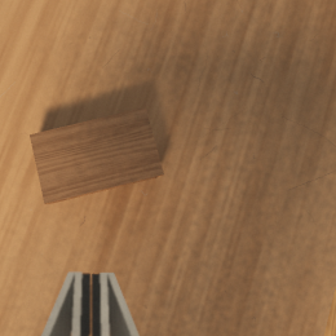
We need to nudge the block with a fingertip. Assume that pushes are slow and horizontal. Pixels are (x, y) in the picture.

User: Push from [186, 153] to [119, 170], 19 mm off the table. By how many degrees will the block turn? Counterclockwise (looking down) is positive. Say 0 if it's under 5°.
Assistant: -28
